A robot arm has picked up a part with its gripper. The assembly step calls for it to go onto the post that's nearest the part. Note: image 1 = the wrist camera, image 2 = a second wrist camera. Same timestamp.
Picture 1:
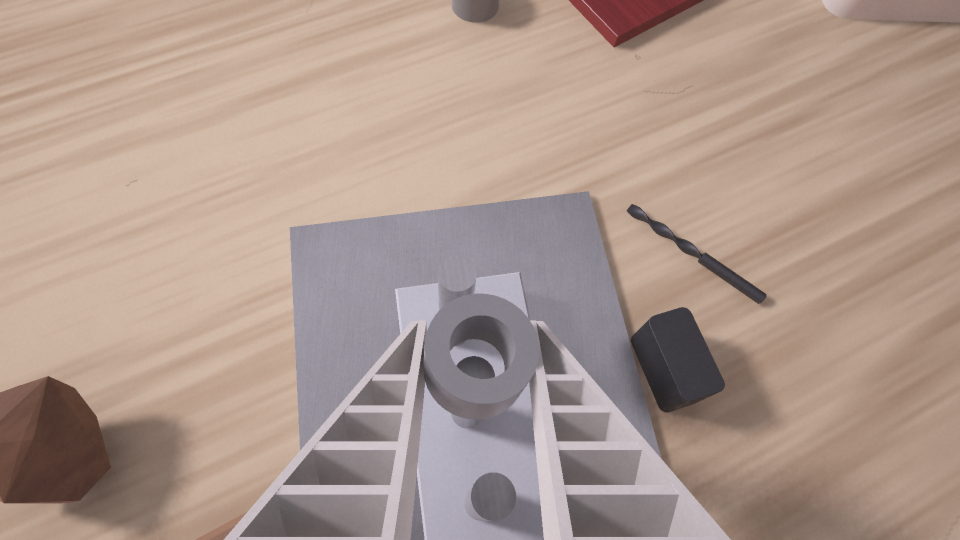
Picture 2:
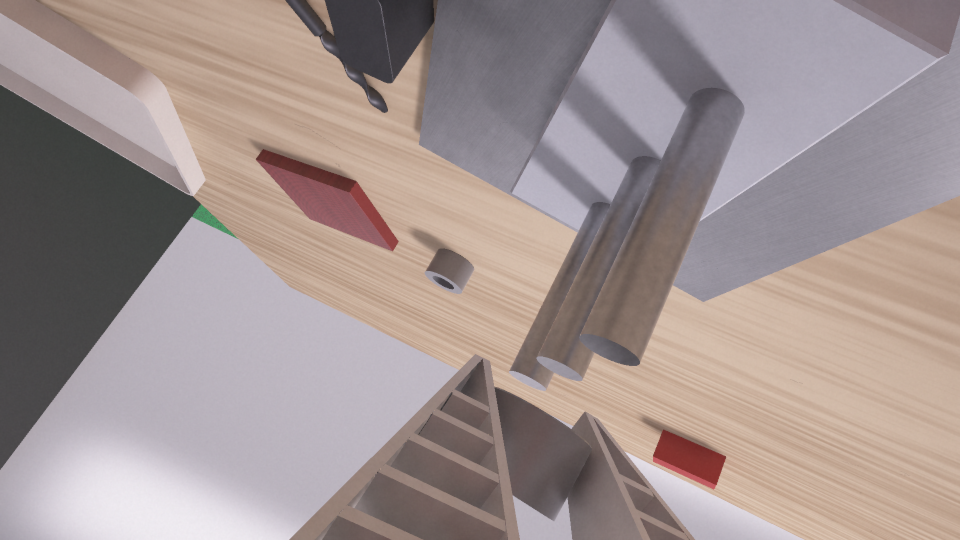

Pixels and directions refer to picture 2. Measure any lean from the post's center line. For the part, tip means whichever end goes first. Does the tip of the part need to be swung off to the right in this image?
No.
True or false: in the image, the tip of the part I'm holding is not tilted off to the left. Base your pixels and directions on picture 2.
True
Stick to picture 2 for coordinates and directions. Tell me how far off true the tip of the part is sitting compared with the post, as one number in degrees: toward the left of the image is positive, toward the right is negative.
-4°
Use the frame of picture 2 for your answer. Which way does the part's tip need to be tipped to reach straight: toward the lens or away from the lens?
Away from the lens, by 2°.
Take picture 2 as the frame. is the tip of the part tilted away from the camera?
no
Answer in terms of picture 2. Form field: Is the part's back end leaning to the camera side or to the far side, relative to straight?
The back end leans 2° to the far side.
